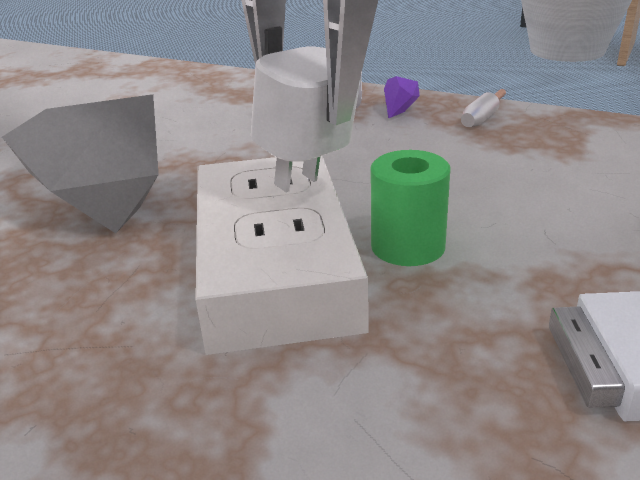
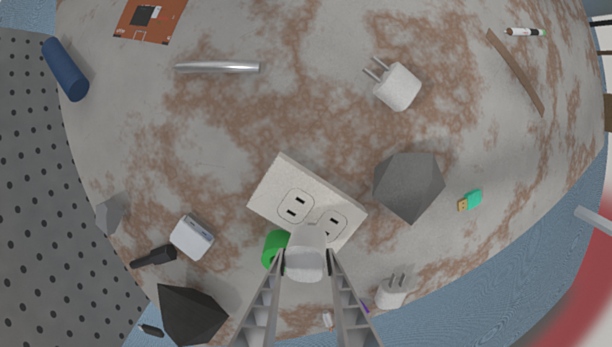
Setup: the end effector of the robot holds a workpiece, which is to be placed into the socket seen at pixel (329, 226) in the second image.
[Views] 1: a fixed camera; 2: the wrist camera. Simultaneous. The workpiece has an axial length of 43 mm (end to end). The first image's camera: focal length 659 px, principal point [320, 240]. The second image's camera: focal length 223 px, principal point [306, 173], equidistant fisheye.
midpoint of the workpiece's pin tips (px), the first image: [295, 183]
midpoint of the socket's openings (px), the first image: [270, 181]
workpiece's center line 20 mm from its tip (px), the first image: [301, 131]
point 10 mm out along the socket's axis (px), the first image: [267, 156]
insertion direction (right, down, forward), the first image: [0.05, 0.85, 0.53]
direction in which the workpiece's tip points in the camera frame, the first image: [-0.12, 0.80, 0.59]
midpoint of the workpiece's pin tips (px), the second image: [312, 230]
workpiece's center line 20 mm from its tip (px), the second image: [308, 245]
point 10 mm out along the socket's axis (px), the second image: [331, 233]
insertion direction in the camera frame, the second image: [-0.03, -0.26, 0.97]
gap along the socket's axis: 4.4 mm
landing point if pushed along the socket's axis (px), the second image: [311, 227]
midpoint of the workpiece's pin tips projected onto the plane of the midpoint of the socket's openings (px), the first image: [296, 194]
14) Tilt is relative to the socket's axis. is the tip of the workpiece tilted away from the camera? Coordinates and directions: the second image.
no
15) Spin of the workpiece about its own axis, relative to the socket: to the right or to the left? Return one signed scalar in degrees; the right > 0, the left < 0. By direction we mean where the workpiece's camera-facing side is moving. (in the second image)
-34
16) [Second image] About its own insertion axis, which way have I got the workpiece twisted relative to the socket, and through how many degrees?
Counterclockwise, through 34 degrees.
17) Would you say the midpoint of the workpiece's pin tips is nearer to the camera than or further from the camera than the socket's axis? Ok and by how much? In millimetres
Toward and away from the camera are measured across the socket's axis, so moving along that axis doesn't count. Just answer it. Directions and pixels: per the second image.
2.8 mm nearer
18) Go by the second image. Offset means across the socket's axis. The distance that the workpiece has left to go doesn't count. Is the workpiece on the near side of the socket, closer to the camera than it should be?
Yes
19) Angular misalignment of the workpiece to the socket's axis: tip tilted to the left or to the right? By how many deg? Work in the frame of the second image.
11° right
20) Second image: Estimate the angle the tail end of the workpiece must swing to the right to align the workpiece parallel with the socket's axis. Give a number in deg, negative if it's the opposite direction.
11
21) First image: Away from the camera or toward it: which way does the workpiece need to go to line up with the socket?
away
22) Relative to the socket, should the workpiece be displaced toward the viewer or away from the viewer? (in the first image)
Away from the viewer
